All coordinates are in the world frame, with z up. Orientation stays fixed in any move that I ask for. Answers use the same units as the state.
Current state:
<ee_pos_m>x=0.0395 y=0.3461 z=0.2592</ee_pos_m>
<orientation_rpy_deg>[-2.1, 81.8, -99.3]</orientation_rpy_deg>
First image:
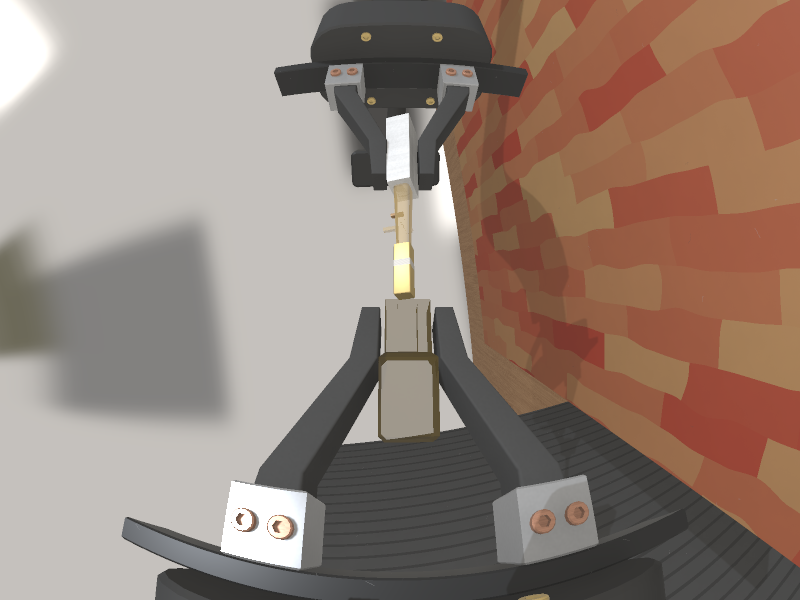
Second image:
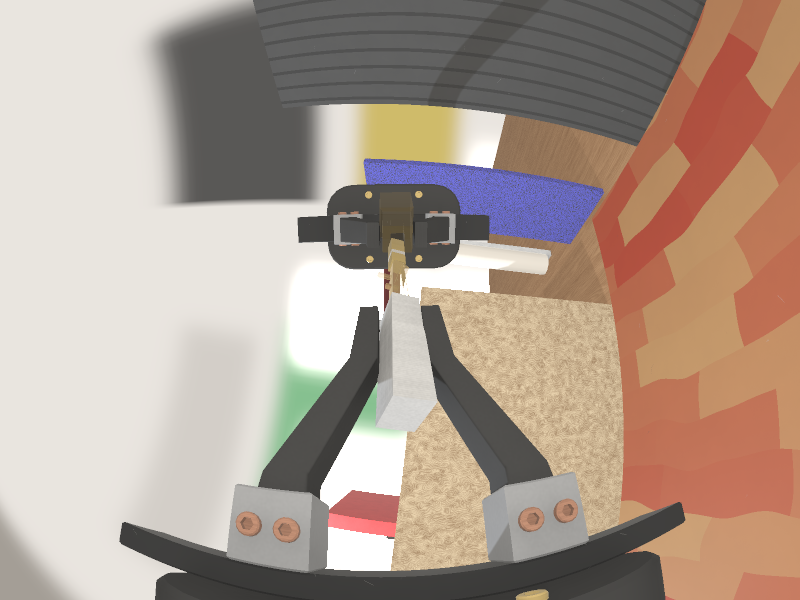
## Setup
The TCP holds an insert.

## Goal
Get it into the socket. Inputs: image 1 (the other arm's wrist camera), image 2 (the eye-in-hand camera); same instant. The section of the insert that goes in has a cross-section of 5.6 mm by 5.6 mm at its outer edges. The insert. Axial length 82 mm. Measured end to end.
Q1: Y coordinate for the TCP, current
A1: 0.3461
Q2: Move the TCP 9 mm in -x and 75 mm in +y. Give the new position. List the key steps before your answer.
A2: Now at x=0.0395 y=0.3461 z=0.2592
Move by x=-0.0090 y=0.0750 z=0.0000
x: 0.0395 - 0.0090 = 0.0305
y: 0.3461 + 0.0750 = 0.4211
z: 0.2592 + 0.0000 = 0.2592
So: x=0.0305 y=0.4211 z=0.2592
